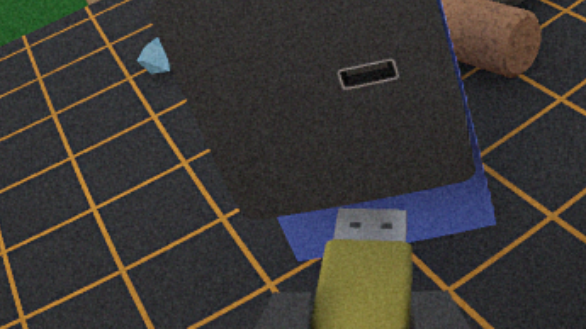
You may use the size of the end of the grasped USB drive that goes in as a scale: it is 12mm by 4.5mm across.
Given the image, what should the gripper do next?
Tilt the grasped USB drive's rear end 4° to the right and 14° away from the viewer, pivoting on its leading end. Turn it 14° anticlockwise, as seen from its rear end. Move the grasped USB drive 4.8 mm away from the viewer. Then slide it straight in.
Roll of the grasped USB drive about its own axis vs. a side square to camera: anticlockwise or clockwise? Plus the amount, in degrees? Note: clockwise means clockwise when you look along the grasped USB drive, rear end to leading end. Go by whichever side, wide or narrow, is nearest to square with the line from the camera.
anticlockwise, 4°
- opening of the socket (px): (368, 74)
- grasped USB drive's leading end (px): (372, 219)
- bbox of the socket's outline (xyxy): [339, 60, 397, 88]
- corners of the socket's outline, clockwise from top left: (339, 71), (392, 60), (397, 76), (344, 88)
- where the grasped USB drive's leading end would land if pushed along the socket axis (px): (368, 57)
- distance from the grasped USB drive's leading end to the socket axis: 4.8 mm
